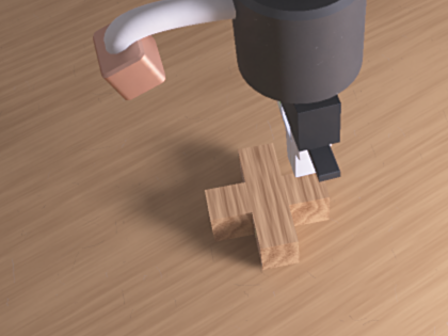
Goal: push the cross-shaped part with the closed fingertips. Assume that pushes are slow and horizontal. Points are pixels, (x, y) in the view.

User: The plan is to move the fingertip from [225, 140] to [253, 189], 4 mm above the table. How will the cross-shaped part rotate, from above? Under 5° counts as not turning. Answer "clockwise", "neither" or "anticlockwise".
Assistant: neither

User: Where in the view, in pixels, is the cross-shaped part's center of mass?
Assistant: [268, 205]
